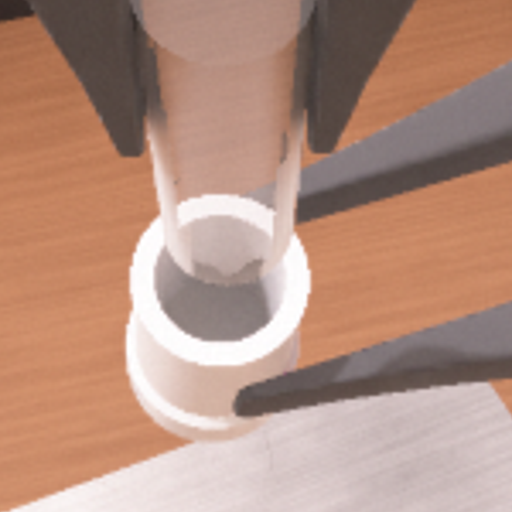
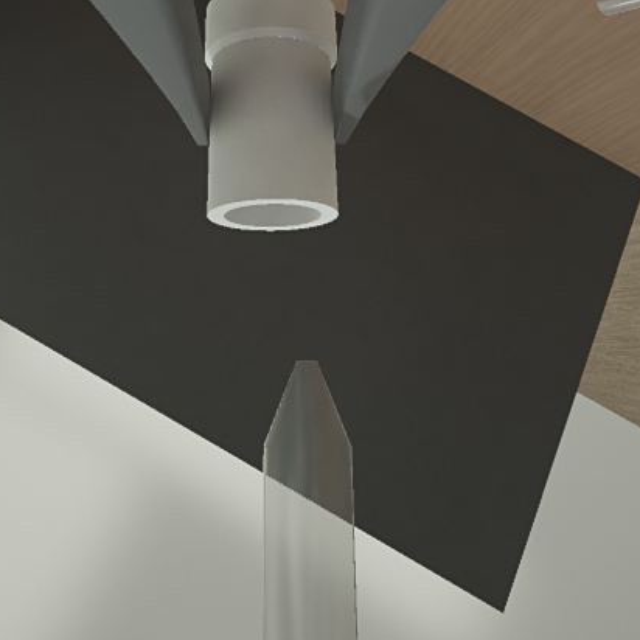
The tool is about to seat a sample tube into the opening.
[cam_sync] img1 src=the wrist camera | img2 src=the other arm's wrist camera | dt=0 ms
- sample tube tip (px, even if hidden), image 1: [228, 260]
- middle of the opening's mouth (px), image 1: [220, 278]
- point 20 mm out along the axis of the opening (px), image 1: [225, 232]
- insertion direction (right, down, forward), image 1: [-0.04, 0.43, 0.90]
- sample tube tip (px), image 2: [306, 361]
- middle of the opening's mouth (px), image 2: [272, 216]
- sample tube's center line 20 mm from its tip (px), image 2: [308, 482]
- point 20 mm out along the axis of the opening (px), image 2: [273, 320]
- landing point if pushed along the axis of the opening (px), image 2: [302, 218]
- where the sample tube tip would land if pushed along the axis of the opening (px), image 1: [221, 320]
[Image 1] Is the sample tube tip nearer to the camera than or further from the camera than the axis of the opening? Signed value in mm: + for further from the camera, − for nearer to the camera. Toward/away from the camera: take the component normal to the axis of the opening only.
-6.3
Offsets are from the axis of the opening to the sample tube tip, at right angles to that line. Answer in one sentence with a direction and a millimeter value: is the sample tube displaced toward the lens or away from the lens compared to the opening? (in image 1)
It is displaced 6.3 mm toward the lens.
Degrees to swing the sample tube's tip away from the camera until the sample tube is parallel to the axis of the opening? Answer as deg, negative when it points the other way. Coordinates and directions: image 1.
-0.3
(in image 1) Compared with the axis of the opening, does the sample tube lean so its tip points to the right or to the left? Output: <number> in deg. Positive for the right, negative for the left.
2.7
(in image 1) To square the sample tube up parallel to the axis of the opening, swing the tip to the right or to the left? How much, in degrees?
left, 2.7 degrees
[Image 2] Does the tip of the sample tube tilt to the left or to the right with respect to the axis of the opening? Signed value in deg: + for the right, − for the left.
0.9
